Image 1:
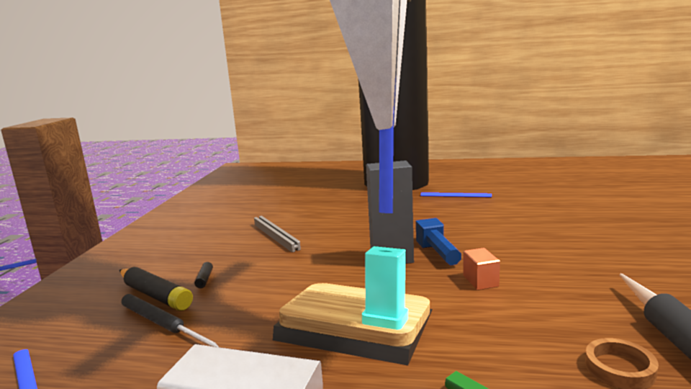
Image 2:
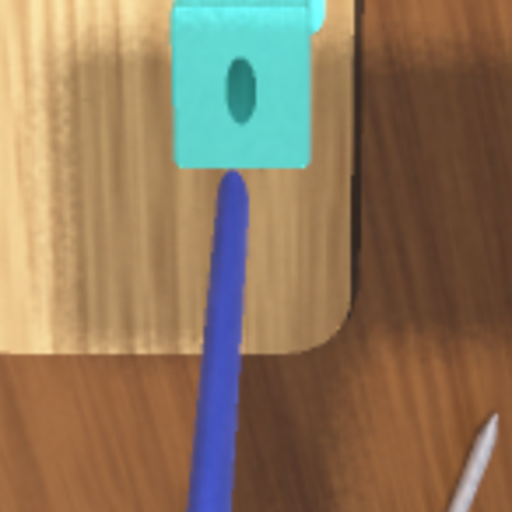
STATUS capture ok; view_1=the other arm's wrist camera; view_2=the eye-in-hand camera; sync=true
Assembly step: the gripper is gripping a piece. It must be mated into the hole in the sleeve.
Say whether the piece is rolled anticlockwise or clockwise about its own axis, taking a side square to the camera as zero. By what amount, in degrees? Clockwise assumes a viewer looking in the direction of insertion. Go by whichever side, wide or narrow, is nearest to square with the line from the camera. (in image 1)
Can't tell exactly from this view: somewhere between 25° clockwise and 9° anticlockwise. A closer look or another angle would help.
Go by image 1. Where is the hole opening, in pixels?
(385, 251)
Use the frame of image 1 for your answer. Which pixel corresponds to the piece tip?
(385, 212)
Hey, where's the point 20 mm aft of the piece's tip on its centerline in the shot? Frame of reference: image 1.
(386, 176)
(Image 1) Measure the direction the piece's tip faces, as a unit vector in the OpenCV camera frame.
[0.01, 0.99, 0.17]
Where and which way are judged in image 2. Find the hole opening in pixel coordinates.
(241, 90)
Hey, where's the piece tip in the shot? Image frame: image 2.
(232, 206)
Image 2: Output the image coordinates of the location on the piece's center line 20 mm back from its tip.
(221, 344)
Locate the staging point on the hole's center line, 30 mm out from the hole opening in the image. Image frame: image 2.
(228, 257)
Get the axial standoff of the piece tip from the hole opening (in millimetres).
22.1
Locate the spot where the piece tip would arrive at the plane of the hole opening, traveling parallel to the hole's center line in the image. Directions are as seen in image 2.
(241, 90)
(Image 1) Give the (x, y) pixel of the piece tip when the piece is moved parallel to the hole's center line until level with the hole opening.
(385, 251)
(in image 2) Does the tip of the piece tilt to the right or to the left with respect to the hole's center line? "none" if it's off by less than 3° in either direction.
none
